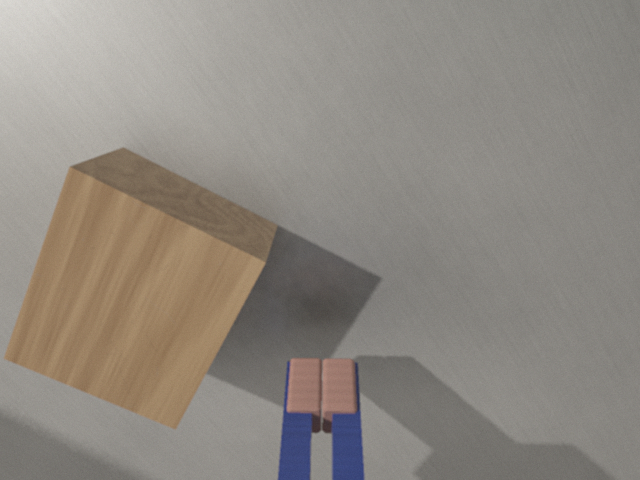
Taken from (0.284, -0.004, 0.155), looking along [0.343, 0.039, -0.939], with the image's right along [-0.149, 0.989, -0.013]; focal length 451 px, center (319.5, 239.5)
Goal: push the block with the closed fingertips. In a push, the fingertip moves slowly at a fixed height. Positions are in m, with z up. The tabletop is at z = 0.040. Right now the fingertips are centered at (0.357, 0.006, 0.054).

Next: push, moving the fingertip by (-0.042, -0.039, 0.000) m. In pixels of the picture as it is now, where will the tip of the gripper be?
(181, 195)

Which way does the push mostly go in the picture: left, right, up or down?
up

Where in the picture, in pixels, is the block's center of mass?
(149, 287)

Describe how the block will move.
It slides, and turns counterclockwise by about 45° (seen from above).
